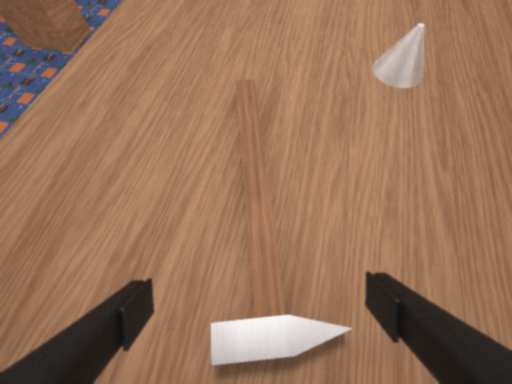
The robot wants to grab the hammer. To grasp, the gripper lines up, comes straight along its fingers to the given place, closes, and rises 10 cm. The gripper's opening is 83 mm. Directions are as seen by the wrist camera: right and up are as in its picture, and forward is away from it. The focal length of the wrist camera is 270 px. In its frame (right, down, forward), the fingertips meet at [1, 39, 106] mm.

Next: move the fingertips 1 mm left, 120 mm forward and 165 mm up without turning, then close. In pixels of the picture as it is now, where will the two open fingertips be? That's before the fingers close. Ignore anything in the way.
[207, 43] and [306, 40]

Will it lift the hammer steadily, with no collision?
No.
